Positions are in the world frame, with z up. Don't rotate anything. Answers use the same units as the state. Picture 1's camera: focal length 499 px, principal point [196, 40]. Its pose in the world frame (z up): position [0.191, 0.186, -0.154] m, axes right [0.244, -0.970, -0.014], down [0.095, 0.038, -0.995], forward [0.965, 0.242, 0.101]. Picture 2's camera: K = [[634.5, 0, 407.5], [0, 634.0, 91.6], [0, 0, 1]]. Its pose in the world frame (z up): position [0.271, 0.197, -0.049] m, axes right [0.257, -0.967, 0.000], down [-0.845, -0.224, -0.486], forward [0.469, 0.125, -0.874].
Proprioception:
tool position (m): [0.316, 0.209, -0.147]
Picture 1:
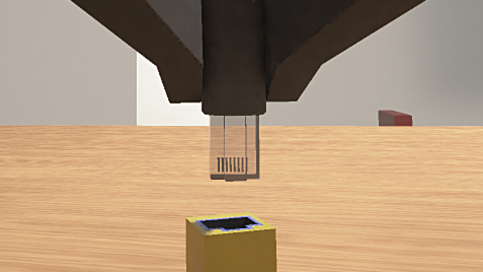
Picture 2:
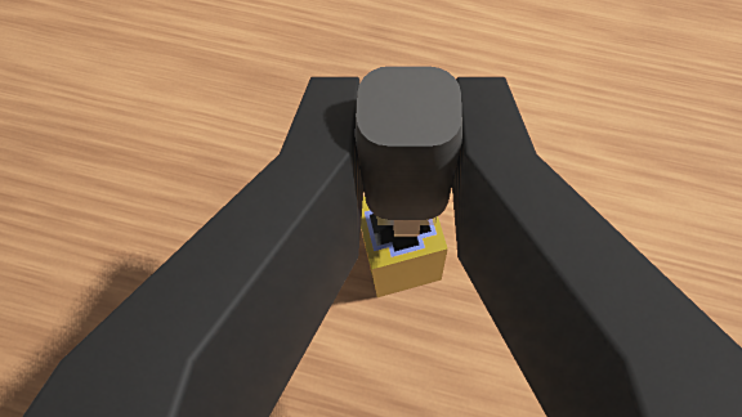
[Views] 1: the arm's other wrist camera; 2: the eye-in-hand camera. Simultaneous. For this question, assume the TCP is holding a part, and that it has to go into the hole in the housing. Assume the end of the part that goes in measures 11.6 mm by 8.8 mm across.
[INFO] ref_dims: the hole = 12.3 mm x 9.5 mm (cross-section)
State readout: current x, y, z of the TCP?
[0.316, 0.209, -0.147]
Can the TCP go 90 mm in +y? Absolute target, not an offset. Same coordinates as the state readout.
[0.316, 0.299, -0.147]
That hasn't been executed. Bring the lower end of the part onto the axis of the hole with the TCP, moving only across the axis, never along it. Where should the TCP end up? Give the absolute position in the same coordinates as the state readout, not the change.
[0.316, 0.211, -0.147]
